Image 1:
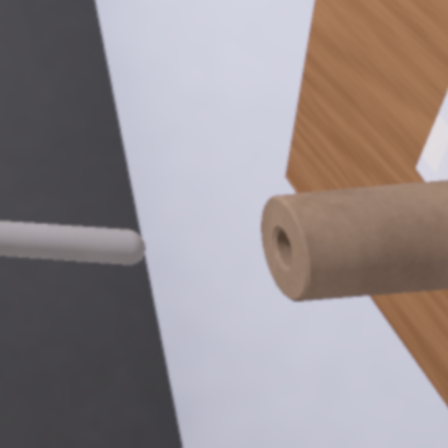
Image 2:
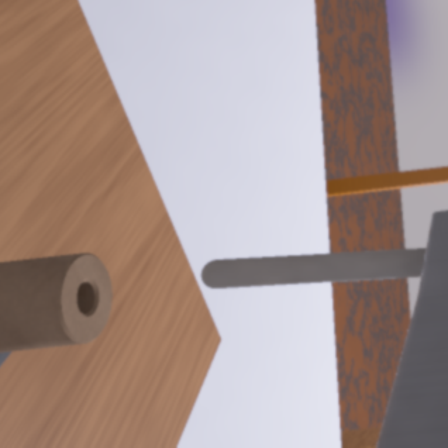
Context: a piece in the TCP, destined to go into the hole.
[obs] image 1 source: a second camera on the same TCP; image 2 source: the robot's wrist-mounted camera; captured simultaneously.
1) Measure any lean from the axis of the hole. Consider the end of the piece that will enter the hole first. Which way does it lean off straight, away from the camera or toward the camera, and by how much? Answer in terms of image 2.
Toward the camera, 9°

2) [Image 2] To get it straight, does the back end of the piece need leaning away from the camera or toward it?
Toward the camera

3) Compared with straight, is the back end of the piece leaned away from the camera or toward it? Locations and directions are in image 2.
Away from the camera

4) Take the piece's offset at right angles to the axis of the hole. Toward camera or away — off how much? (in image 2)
1.9 mm away from the camera.

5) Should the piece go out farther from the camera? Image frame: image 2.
No

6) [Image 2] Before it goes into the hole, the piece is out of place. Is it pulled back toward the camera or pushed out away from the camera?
Pushed out

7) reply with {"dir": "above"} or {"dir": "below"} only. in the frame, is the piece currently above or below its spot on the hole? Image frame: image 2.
{"dir": "above"}

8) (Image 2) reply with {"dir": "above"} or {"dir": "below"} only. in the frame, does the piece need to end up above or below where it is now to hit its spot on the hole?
{"dir": "below"}

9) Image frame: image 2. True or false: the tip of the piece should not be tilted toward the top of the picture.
True
